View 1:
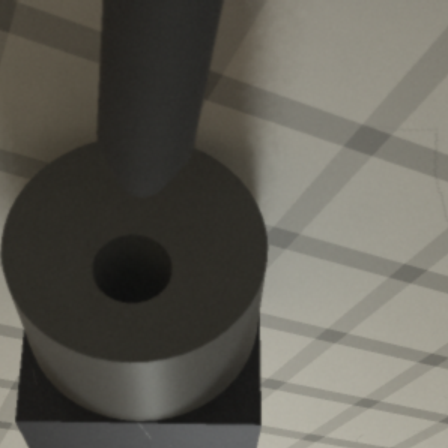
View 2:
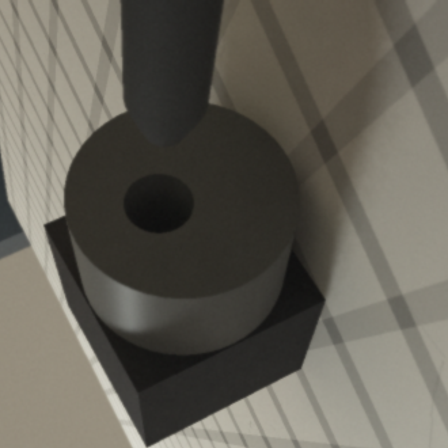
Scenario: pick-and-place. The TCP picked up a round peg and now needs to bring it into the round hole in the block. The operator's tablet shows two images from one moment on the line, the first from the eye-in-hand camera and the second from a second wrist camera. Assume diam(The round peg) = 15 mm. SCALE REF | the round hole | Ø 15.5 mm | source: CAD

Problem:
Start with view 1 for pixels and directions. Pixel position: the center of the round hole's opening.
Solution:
(132, 268)
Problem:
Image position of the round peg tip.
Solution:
(140, 175)
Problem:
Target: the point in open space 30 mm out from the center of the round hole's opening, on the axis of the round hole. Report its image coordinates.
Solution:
(120, 165)
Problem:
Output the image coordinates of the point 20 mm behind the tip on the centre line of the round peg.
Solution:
(152, 85)
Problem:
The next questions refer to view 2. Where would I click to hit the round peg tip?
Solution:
(164, 126)
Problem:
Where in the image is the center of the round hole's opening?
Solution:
(158, 203)
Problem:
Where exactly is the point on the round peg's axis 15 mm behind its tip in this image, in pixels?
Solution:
(167, 73)
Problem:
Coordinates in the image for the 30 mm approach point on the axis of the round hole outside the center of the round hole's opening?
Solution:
(153, 104)
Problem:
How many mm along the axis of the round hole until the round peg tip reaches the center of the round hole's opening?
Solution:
27.2 mm
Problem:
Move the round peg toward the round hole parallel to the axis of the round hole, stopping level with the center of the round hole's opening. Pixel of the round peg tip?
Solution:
(167, 213)
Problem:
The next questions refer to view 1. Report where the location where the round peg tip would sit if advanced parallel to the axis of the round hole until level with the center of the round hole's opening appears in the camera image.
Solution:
(148, 266)
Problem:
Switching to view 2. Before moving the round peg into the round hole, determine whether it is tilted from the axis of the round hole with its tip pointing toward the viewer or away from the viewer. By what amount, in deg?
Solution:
away, 7.1 degrees
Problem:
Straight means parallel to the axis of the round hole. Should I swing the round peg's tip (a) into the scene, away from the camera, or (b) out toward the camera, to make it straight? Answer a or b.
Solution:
b
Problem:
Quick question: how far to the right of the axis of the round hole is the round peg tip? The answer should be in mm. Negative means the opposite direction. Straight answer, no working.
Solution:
1.8
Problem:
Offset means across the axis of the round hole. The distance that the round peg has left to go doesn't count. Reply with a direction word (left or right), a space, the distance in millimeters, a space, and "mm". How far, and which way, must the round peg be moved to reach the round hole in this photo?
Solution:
left 1.8 mm
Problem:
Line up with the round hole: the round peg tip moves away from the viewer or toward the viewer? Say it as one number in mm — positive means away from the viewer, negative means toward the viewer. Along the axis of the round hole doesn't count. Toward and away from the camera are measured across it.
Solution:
2.6
